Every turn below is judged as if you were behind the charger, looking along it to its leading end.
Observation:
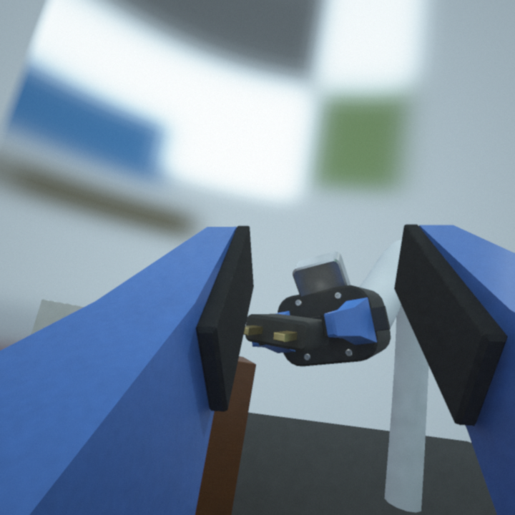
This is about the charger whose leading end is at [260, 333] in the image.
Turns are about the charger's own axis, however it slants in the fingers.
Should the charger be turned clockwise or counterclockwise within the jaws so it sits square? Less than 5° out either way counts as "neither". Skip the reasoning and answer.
Clockwise
